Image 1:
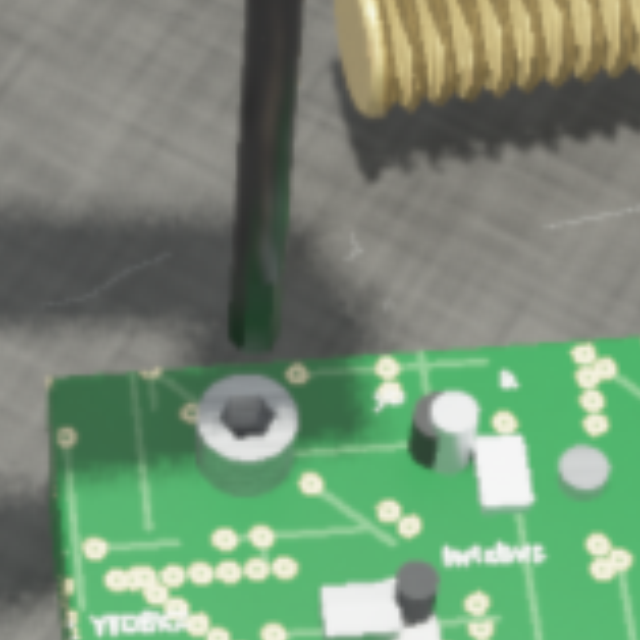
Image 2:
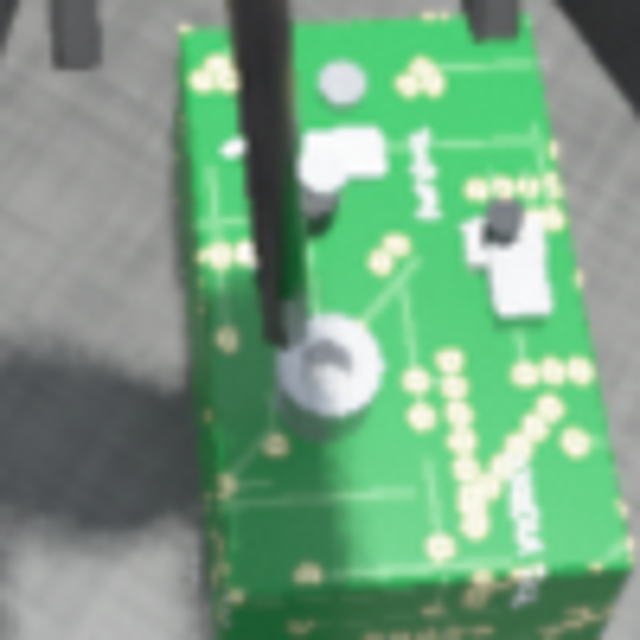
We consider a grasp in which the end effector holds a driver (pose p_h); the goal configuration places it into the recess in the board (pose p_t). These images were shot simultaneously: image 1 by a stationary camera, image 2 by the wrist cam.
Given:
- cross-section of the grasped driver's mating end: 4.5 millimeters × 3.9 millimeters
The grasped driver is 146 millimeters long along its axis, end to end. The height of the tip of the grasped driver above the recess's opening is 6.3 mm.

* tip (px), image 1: [253, 337]
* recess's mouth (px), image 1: [247, 417]
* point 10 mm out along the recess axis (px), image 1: [252, 355]
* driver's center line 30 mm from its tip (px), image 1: [268, 101]
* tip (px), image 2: [285, 328]
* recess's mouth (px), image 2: [328, 364]
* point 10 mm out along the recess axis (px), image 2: [338, 314]
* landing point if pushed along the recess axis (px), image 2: [281, 359]
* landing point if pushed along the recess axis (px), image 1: [250, 376]

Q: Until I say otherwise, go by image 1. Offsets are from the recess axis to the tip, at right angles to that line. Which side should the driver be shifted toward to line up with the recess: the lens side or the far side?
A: the lens side

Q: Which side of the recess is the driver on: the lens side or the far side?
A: the far side

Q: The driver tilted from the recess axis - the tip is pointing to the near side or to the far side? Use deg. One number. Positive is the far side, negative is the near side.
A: -6

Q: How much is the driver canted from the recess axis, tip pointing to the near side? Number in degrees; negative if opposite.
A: 6

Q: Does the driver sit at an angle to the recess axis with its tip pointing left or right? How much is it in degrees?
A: right, 1°

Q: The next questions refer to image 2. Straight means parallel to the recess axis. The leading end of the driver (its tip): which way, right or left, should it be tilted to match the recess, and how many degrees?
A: Left, 6°

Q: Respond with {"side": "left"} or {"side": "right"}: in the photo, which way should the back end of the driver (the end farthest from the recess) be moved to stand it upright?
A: {"side": "right"}

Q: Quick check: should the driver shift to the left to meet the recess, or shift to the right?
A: It should shift to the right.

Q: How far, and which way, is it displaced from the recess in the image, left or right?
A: 4.1 mm left
